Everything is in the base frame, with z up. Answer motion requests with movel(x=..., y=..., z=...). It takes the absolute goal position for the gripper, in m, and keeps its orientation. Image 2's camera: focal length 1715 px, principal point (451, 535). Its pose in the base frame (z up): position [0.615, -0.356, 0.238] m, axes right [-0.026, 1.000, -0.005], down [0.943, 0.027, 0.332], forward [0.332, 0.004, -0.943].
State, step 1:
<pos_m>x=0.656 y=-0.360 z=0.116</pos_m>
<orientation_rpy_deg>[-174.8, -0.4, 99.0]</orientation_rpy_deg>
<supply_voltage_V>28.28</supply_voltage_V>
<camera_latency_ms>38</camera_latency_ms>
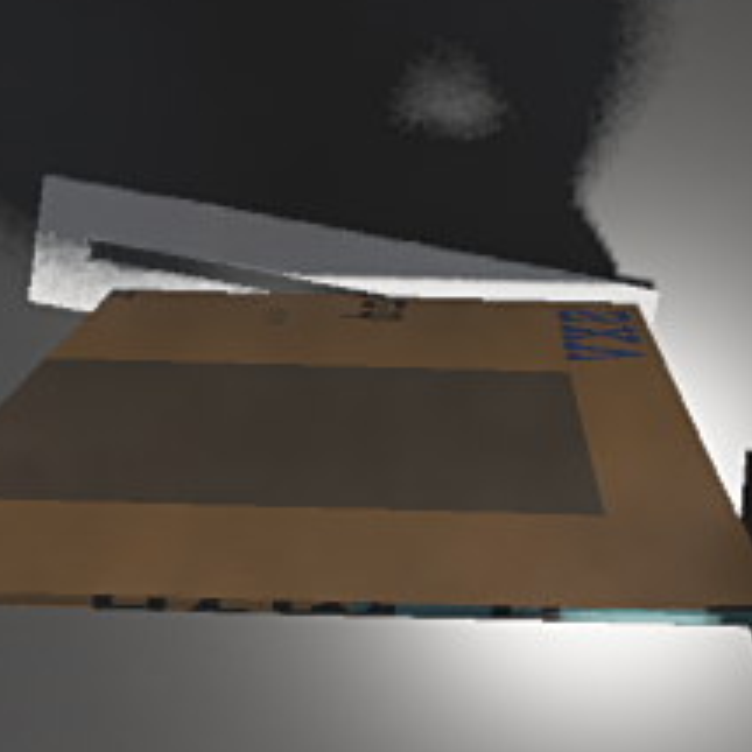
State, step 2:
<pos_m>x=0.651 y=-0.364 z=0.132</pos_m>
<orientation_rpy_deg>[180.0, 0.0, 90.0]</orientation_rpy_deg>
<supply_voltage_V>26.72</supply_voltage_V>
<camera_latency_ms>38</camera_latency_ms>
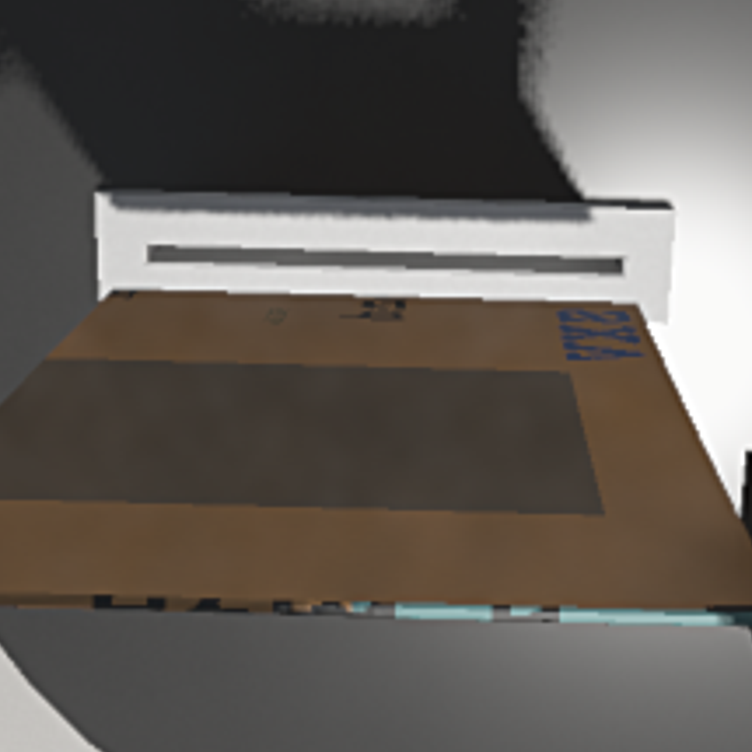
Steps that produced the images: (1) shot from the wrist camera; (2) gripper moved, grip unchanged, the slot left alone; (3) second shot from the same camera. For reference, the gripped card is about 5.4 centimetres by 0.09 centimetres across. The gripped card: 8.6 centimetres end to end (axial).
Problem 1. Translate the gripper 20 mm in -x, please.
movel(x=0.631, y=-0.364, z=0.132)
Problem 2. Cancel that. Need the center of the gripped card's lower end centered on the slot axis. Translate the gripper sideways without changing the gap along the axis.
movel(x=0.651, y=-0.364, z=0.132)
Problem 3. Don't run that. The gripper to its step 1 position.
movel(x=0.656, y=-0.360, z=0.116)
